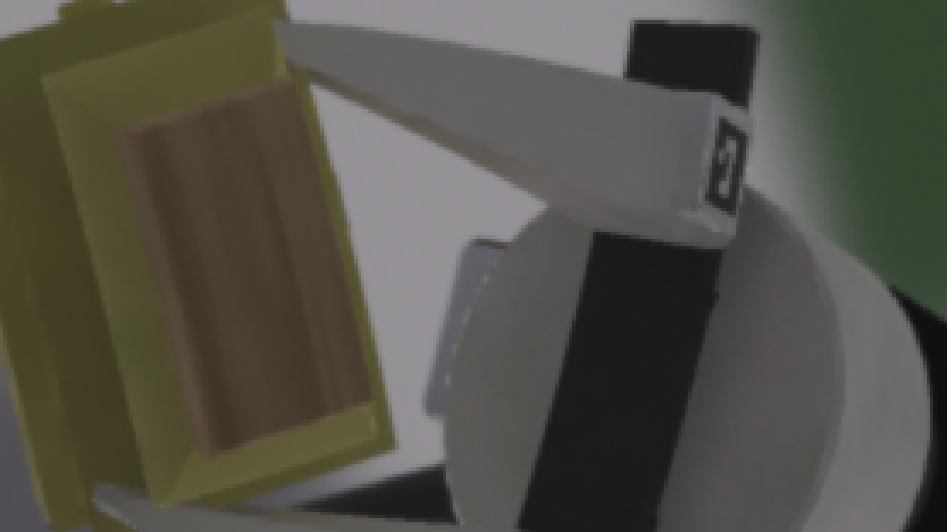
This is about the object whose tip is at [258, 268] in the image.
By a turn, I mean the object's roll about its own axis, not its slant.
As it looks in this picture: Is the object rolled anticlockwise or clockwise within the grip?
anticlockwise
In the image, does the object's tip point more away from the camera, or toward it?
toward
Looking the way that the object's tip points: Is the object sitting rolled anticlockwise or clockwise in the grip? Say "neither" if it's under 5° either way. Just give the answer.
clockwise
